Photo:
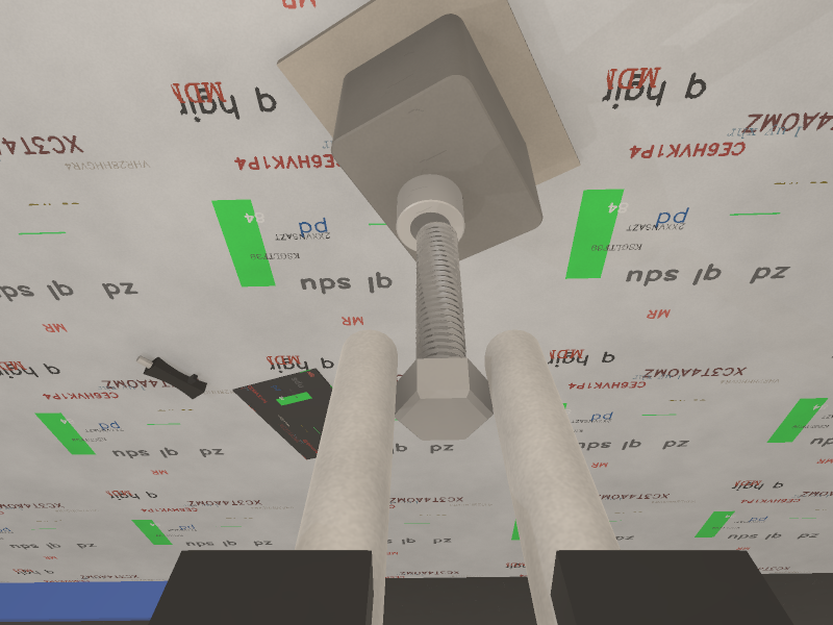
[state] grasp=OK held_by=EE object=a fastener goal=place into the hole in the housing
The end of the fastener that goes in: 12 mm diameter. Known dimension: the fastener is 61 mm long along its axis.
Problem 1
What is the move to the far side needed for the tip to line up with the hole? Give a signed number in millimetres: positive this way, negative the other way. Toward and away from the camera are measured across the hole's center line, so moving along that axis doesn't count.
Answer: 5.3
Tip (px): (436, 236)
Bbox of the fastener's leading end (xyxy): [416, 220, 456, 252]
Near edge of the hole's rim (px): (429, 212)
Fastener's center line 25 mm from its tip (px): (439, 300)
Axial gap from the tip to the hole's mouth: 10.4 mm
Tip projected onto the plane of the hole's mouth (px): (436, 214)
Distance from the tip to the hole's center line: 5.6 mm
